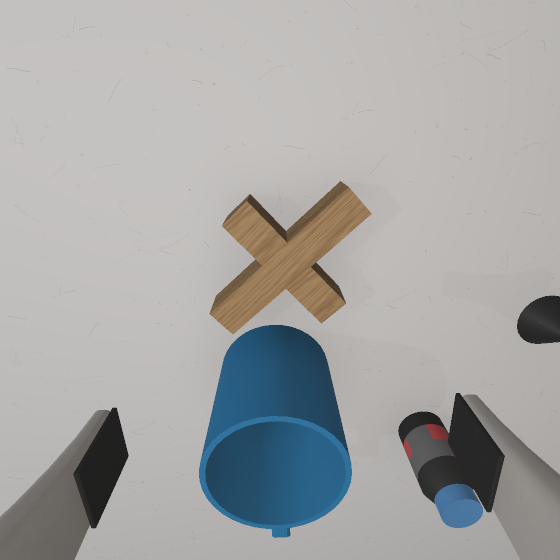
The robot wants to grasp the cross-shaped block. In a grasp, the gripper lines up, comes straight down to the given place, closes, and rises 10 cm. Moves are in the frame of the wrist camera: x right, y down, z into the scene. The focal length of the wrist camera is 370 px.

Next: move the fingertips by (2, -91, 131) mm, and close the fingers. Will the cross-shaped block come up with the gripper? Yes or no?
No
